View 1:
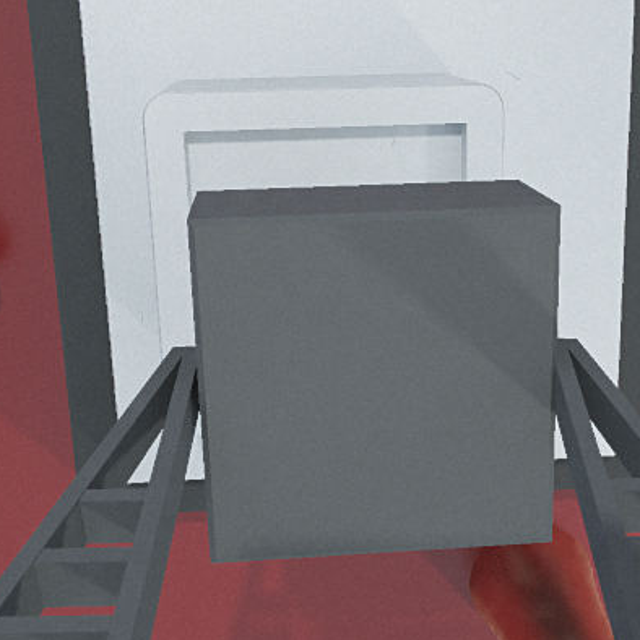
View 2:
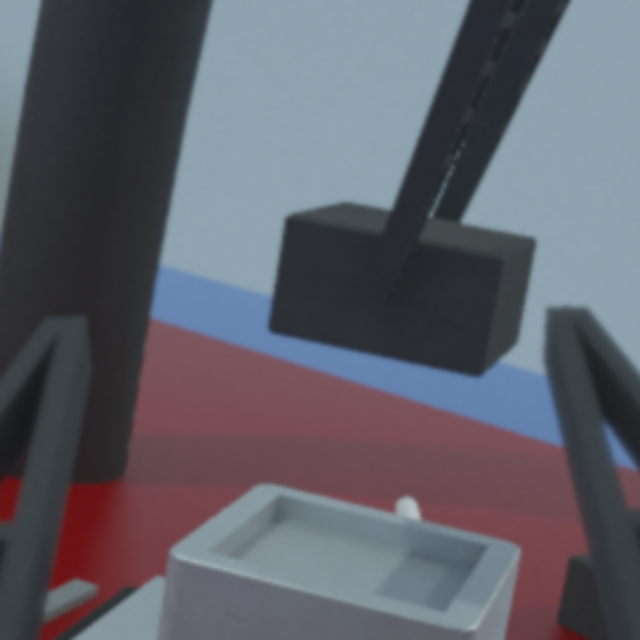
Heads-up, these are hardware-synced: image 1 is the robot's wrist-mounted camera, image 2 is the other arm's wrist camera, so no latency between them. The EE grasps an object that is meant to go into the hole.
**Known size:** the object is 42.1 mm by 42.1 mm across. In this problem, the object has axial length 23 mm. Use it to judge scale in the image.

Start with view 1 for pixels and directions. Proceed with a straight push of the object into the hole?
Yes. It's lined up and straight, so push it straight in.
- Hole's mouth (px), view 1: (330, 266)
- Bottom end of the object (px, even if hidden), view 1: (362, 338)
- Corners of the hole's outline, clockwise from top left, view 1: (182, 131), (466, 122), (466, 389), (201, 402)
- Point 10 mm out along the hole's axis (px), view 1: (334, 278)
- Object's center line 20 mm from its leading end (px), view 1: (377, 383)
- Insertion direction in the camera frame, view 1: [-0.09, -0.28, 0.96]
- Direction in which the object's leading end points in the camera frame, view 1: [-0.09, -0.28, 0.96]
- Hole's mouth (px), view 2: (355, 548)
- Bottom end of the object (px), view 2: (397, 340)
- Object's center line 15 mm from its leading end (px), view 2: (410, 267)
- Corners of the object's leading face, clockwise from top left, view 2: (271, 333), (328, 308), (512, 347), (478, 378)
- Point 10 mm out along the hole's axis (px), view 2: (363, 501)
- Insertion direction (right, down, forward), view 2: [-0.16, 0.97, 0.18]
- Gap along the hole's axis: 43.5 mm
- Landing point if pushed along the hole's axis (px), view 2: (361, 547)
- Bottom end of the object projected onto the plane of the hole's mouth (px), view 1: (340, 270)
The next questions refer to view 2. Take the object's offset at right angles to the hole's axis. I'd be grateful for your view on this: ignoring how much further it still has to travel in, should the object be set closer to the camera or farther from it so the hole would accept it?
closer
